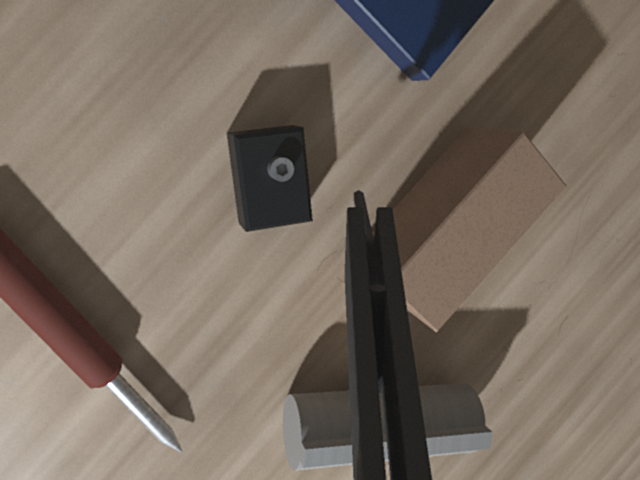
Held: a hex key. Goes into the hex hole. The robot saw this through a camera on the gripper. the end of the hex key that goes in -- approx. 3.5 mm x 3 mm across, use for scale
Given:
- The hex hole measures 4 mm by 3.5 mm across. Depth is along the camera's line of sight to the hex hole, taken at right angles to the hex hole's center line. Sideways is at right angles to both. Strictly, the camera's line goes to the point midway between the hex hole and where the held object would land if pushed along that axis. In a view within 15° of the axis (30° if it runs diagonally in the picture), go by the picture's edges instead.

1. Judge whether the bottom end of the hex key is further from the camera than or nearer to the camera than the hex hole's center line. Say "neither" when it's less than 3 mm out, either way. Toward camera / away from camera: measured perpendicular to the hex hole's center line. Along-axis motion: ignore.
further

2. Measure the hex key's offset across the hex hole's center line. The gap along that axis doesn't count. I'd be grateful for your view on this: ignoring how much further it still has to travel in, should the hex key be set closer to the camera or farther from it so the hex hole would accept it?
closer

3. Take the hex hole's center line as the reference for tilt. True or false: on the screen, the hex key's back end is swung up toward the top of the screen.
False

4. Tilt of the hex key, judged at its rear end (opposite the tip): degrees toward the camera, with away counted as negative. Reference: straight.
11°

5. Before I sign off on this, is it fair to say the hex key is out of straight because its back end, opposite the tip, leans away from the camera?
No

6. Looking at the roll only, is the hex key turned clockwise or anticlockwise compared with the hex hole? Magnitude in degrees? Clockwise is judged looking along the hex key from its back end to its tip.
clockwise, 4°
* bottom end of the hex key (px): (358, 195)
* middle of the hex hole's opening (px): (282, 169)
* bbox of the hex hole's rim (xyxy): [276, 163, 288, 176]
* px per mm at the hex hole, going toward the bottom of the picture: 3.5
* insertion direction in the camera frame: [-0.29, -0.22, 0.93]
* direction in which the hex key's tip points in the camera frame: [0.00, -0.38, 0.93]
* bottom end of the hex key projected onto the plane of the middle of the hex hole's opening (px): (350, 191)
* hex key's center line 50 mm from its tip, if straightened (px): (440, 230)
